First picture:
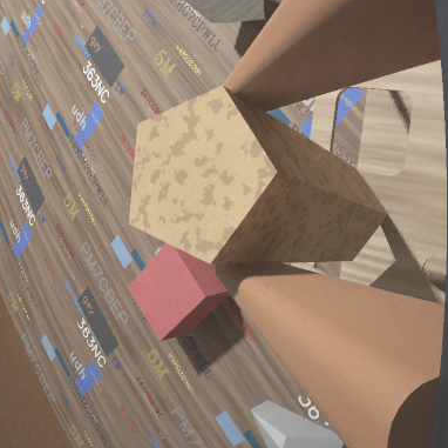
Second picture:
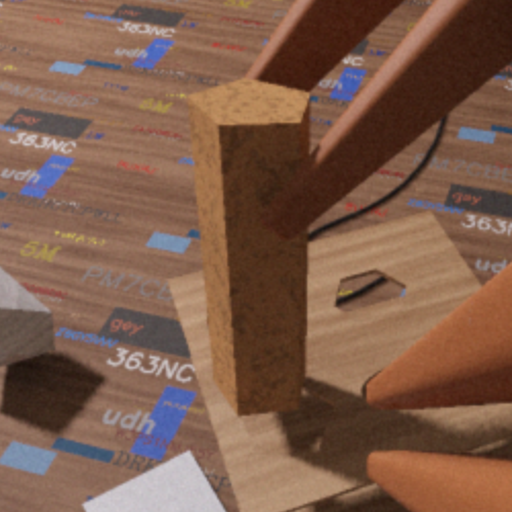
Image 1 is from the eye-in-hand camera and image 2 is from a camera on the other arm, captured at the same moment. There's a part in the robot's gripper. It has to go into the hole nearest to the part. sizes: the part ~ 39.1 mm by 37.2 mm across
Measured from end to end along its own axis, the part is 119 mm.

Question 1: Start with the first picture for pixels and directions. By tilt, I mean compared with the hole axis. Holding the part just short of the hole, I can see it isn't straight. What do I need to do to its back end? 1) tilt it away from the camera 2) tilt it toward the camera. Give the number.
1

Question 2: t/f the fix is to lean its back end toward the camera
false

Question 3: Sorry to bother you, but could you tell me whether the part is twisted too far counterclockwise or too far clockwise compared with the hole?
Counterclockwise

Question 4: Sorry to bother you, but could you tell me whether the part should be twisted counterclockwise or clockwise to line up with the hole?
Clockwise

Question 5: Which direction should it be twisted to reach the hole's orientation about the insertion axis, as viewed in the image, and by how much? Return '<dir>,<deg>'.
clockwise,10

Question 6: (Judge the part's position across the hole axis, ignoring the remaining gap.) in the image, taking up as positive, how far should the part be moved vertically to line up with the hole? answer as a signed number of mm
-16.0 mm

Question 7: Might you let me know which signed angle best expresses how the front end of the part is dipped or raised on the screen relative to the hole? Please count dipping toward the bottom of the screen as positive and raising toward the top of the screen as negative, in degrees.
+5°

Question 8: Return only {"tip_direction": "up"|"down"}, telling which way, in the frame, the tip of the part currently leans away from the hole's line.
{"tip_direction": "down"}
